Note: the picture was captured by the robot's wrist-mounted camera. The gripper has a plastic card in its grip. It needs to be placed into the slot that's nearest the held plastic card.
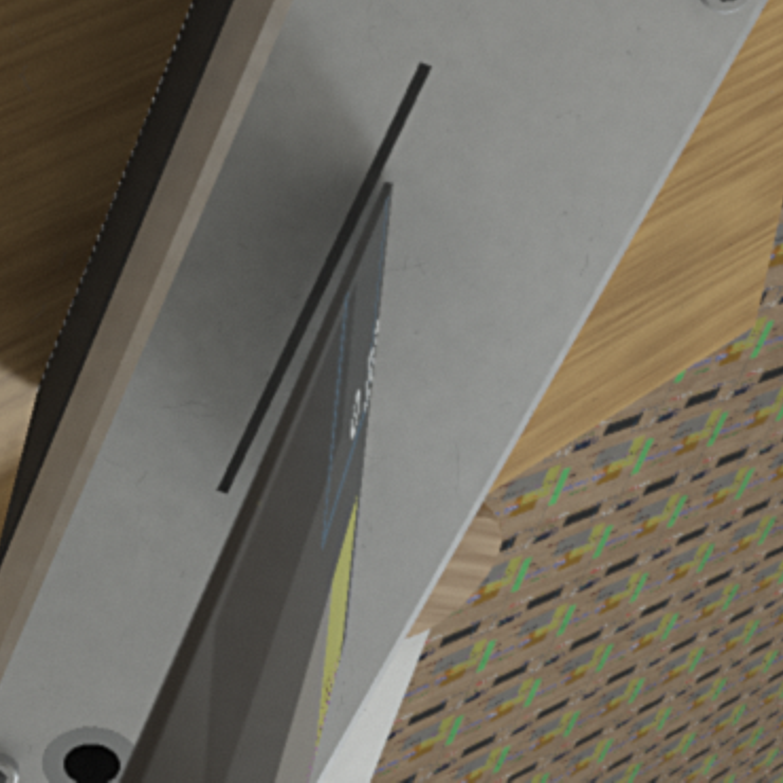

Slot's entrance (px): (317, 293)
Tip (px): (364, 421)
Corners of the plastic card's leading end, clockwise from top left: (383, 194), (392, 195), (346, 625), (339, 624)
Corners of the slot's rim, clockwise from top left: (415, 70), (428, 75), (230, 487), (219, 483)
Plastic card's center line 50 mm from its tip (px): (264, 743)
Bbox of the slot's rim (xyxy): [219, 70, 428, 487]
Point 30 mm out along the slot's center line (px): (338, 465)
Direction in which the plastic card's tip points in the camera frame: [0.22, -0.26, 0.94]
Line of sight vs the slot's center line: 29°

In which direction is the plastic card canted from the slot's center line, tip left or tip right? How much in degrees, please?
Right, 13°

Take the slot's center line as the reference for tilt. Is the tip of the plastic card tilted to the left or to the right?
The tip is tilted to the right.

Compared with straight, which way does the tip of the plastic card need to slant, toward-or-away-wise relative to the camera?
Toward the camera

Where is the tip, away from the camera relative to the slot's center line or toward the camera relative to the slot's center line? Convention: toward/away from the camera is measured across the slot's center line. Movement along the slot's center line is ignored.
Away

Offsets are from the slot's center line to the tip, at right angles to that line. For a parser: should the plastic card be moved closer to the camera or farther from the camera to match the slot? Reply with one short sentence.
It should be moved closer to the camera.

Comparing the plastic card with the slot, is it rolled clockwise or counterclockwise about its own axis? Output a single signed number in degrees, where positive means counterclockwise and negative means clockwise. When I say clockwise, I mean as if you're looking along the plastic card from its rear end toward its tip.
19

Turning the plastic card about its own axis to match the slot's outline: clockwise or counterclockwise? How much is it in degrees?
Clockwise, 19°
